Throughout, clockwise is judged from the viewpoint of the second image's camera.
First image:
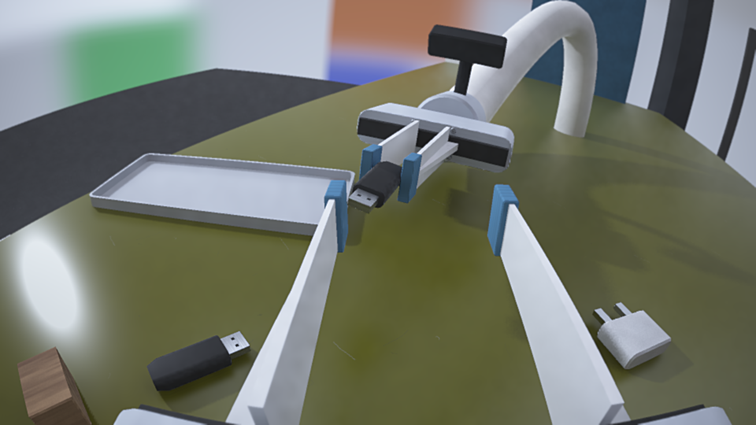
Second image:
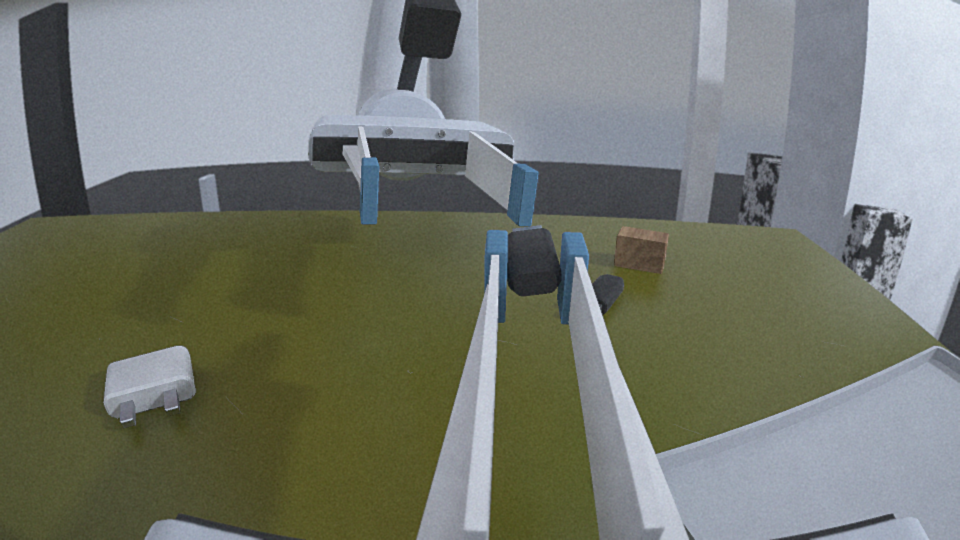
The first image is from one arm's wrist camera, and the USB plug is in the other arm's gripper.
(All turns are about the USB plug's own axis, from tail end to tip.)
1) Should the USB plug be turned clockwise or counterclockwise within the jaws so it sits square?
clockwise
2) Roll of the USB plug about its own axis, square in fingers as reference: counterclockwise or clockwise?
counterclockwise
